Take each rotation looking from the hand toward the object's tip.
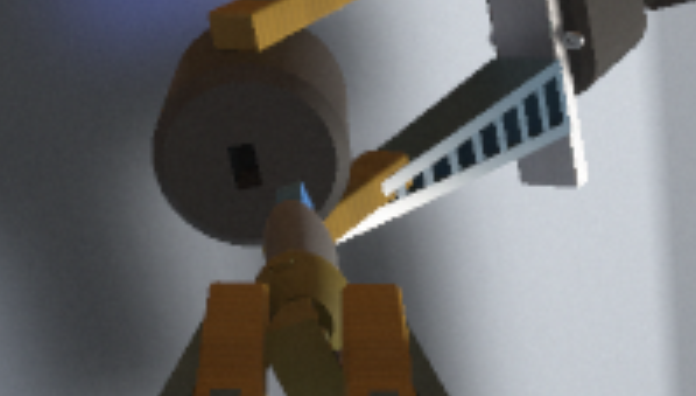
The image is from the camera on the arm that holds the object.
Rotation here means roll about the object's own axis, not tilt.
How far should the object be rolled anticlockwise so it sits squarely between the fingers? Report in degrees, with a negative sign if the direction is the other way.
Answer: -22.2
